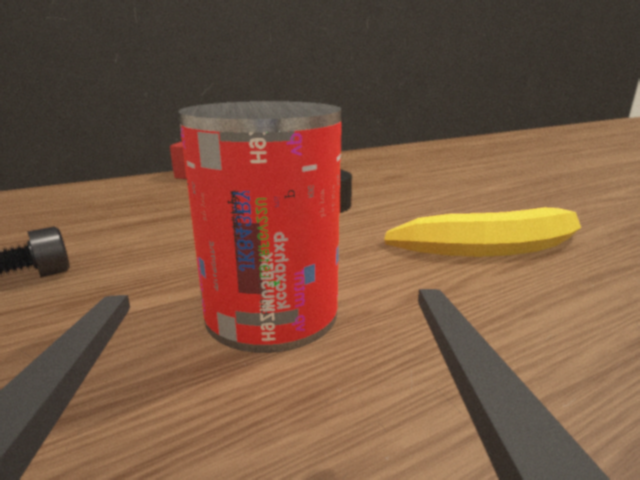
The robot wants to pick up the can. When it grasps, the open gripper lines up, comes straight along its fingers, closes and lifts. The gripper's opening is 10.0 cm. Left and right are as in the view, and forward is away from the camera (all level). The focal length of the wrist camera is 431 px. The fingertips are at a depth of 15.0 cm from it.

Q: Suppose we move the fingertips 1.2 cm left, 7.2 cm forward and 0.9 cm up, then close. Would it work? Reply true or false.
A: true
